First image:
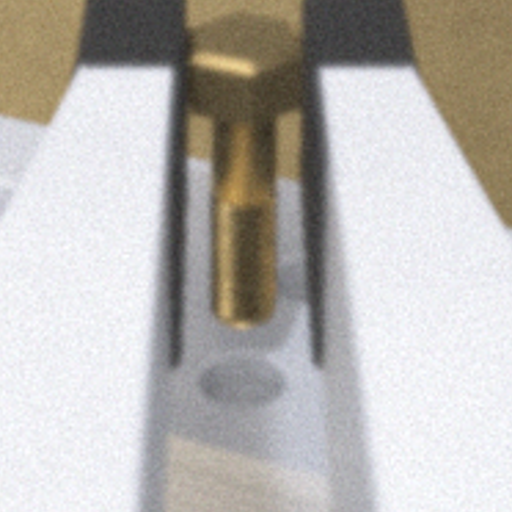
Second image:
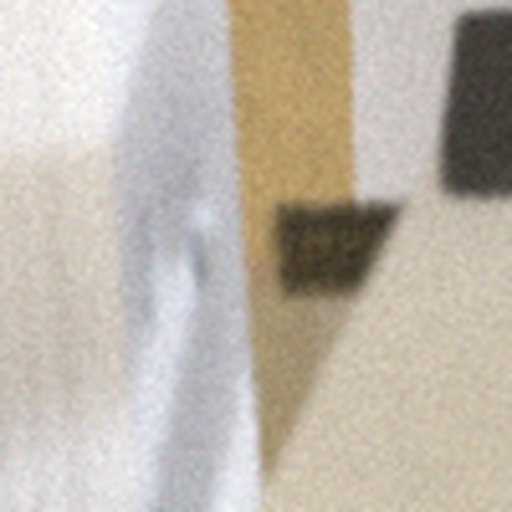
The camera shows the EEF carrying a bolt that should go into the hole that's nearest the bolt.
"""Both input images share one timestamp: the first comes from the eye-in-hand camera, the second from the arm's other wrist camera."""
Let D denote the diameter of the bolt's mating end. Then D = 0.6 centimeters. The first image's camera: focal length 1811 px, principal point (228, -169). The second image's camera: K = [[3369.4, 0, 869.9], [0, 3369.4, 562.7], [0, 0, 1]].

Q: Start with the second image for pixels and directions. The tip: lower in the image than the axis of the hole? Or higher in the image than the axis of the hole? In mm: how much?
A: 0.2 mm higher
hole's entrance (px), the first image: (243, 377)
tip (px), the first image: (243, 309)
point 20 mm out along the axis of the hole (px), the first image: (243, 179)
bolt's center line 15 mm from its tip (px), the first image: (243, 158)
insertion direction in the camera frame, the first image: [0.00, 0.94, 0.35]
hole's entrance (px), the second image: (151, 259)
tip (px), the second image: (276, 251)
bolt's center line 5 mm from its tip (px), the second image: (368, 248)
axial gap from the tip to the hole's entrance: 6.7 mm
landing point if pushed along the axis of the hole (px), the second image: (152, 255)
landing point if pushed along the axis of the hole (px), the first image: (243, 374)
